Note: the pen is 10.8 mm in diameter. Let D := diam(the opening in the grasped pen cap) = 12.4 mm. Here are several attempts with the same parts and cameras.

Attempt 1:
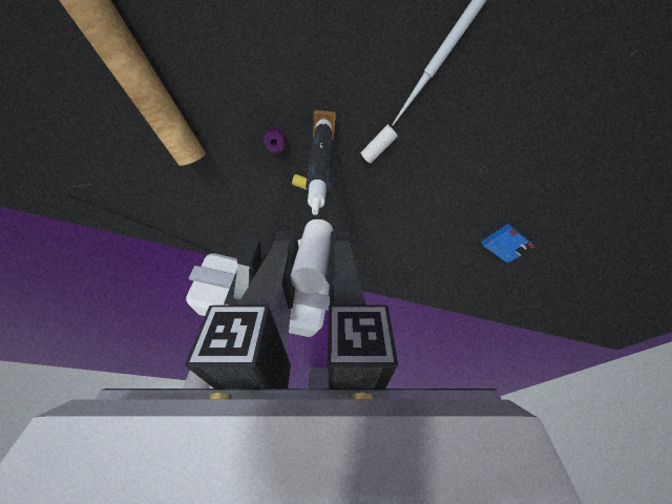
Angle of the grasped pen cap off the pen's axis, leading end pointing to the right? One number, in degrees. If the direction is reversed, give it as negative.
5
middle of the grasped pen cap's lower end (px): (319, 231)

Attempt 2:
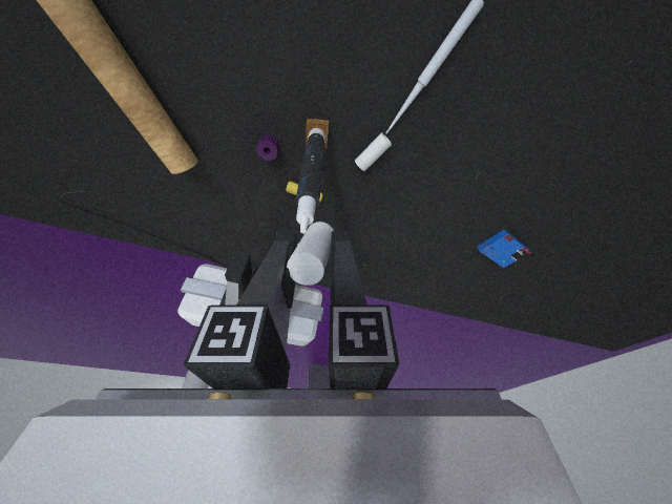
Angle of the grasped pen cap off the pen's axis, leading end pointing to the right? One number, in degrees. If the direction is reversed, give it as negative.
9
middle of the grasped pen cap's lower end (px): (320, 235)

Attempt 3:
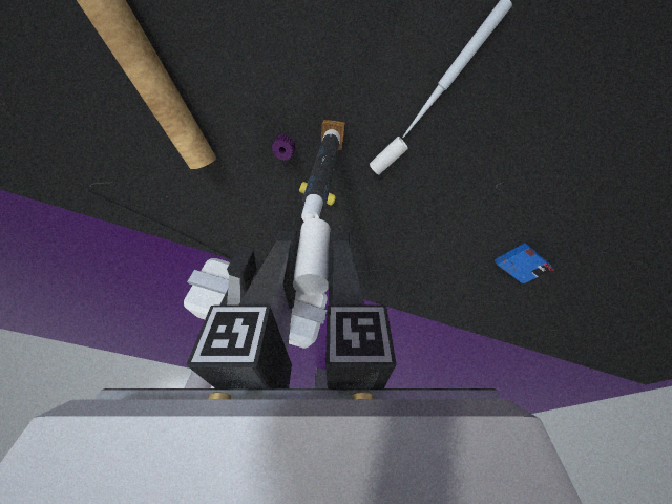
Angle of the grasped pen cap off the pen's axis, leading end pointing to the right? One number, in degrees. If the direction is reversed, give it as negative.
-5
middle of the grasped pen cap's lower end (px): (315, 229)

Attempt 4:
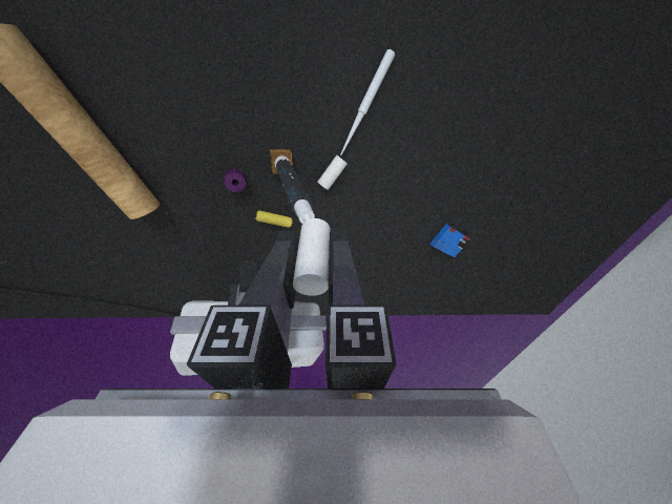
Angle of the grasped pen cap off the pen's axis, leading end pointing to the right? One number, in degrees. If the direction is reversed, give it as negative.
19
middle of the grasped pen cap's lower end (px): (315, 229)

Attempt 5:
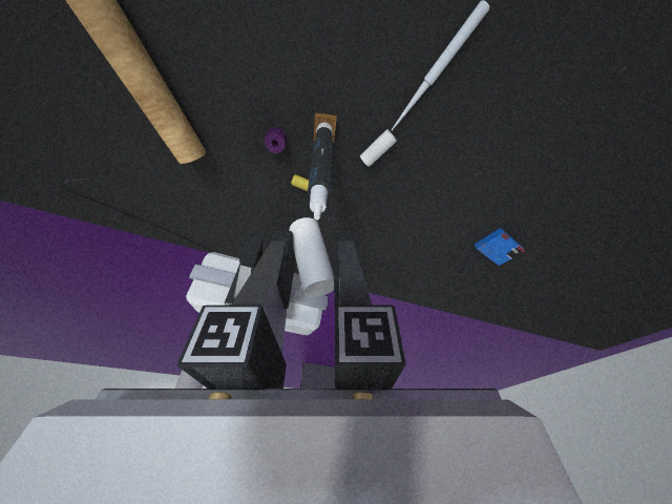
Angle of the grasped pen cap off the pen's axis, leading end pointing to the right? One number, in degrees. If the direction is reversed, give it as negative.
-17
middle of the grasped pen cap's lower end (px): (304, 227)

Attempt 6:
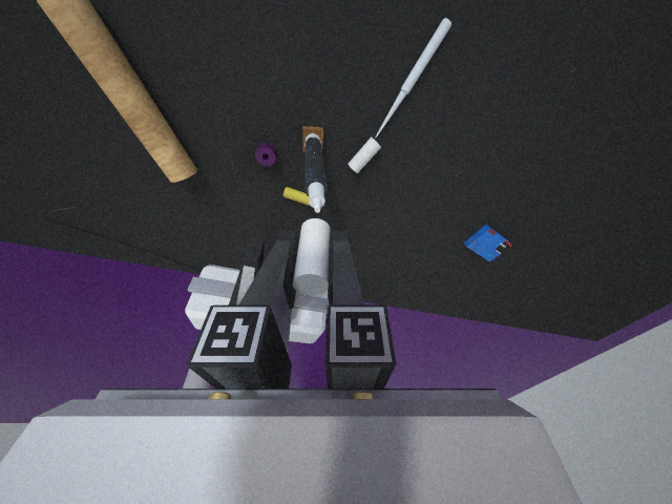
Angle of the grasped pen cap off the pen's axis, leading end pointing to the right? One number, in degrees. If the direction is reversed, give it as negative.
5
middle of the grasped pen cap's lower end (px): (315, 229)

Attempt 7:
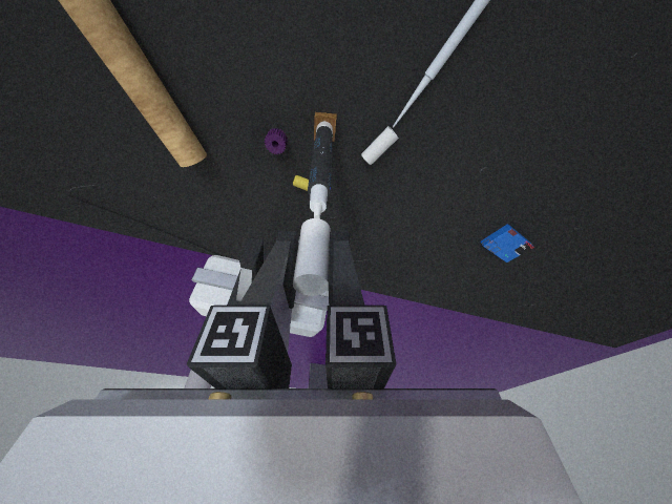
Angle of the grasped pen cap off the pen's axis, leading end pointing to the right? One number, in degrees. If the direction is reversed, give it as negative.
0
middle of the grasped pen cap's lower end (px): (315, 229)

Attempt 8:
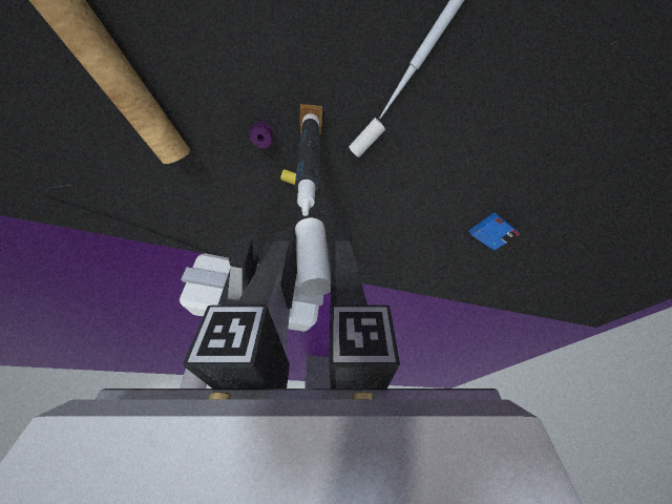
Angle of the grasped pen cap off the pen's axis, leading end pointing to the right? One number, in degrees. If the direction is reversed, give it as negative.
-6
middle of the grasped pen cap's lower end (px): (309, 228)
